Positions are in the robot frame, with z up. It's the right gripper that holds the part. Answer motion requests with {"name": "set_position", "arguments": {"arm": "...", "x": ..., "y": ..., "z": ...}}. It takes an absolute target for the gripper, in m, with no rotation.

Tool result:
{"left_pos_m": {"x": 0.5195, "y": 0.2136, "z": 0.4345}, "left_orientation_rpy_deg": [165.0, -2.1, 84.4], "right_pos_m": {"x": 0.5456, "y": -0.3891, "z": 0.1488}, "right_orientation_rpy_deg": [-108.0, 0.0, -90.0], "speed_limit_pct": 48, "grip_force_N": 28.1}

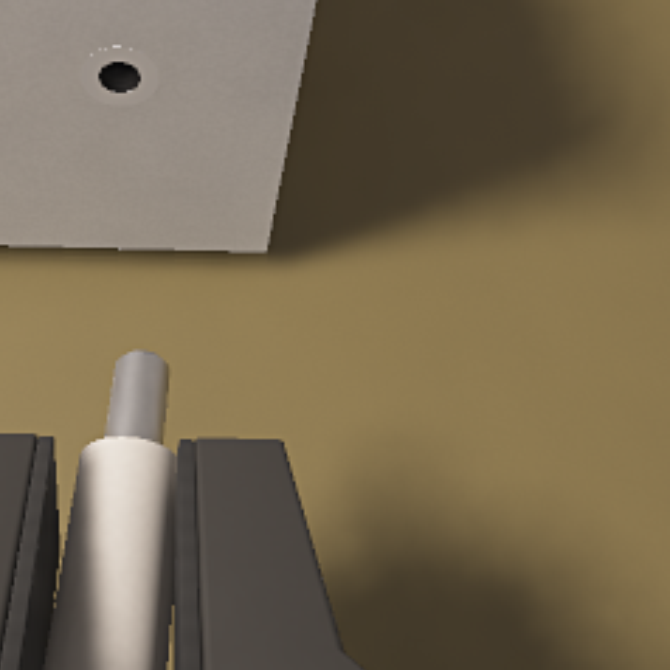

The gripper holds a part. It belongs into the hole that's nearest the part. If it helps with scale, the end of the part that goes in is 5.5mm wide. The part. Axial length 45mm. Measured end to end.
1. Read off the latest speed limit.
48%
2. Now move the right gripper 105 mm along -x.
{"name": "set_position", "arguments": {"arm": "right", "x": 0.4406, "y": -0.3891, "z": 0.1488}}
